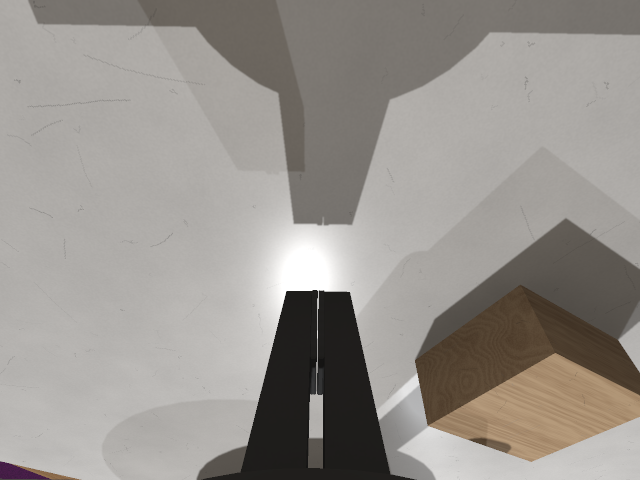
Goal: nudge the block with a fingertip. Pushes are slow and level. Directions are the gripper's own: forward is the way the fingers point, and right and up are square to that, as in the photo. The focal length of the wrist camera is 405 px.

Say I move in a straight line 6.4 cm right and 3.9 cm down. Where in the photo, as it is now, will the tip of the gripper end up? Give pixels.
[494, 383]

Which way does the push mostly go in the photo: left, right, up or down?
right

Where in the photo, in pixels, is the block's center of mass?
[526, 381]

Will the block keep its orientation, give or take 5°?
Yes.
